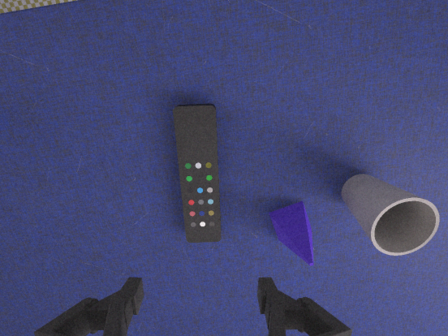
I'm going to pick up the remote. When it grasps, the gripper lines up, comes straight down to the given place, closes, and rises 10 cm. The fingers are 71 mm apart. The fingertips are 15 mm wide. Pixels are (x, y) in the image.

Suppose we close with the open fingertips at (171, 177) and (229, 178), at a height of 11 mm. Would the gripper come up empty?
No.
